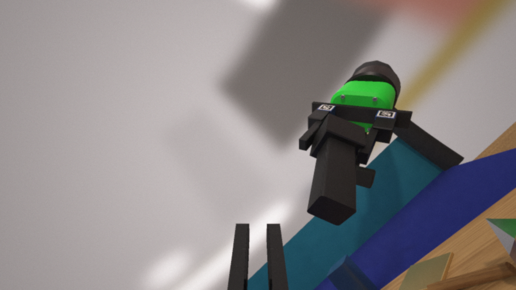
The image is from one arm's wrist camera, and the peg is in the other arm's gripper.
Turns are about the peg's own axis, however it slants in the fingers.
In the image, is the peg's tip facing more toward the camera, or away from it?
Toward
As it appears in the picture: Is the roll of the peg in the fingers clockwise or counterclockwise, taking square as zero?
Clockwise
